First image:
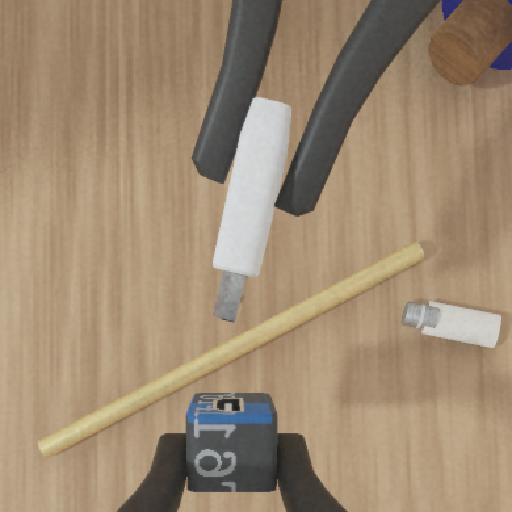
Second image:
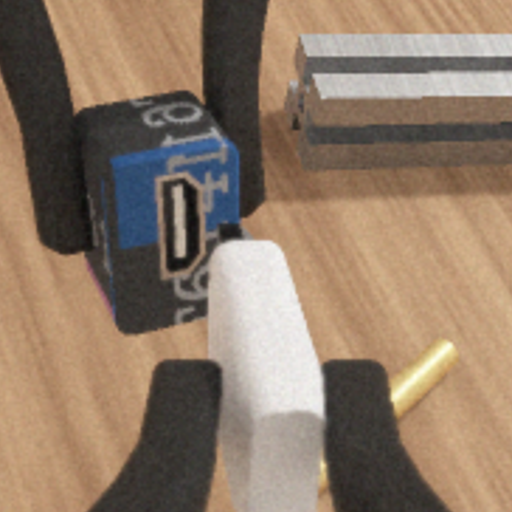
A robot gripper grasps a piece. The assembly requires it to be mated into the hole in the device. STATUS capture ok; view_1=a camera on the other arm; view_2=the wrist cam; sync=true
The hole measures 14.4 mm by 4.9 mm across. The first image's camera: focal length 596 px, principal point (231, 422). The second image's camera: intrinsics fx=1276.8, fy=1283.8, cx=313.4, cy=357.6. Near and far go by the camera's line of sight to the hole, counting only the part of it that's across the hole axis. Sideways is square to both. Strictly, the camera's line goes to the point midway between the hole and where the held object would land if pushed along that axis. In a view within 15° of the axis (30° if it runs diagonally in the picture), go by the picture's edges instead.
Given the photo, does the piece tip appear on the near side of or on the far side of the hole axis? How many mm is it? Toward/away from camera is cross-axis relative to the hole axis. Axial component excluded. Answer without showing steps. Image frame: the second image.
3.6 mm to the near side
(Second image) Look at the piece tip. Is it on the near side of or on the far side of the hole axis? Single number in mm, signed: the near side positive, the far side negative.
3.6
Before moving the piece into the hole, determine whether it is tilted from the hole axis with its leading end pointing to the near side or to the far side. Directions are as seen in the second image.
Far side
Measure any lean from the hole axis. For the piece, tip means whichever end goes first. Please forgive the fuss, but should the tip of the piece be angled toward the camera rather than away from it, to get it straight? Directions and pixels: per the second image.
Yes
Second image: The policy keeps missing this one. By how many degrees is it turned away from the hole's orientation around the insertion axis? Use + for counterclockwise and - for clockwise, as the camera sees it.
-4°
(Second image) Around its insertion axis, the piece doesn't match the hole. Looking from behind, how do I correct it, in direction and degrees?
Counter-clockwise by 4°
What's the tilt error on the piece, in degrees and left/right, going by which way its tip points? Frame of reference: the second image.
10° right
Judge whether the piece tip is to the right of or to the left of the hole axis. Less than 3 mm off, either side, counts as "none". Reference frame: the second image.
none
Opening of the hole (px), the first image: (228, 404)
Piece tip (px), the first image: (226, 317)
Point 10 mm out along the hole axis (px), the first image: (228, 357)
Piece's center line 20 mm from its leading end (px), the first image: (249, 214)
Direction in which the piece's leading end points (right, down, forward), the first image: [-0.23, 0.94, 0.25]
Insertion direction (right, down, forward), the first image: [0.00, 0.98, 0.21]
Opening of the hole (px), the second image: (181, 225)
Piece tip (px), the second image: (232, 272)
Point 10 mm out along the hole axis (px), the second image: (207, 264)
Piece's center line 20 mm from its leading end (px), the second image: (257, 369)
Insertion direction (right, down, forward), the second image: [-0.40, -0.58, 0.71]
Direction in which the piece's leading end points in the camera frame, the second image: [-0.18, -0.58, 0.80]
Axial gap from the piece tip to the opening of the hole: 18.5 mm
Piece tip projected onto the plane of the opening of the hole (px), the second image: (183, 197)
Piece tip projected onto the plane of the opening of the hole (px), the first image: (226, 408)
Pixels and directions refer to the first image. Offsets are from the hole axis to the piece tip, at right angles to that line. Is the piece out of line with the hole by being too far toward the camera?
Yes
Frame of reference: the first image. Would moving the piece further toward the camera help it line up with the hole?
No
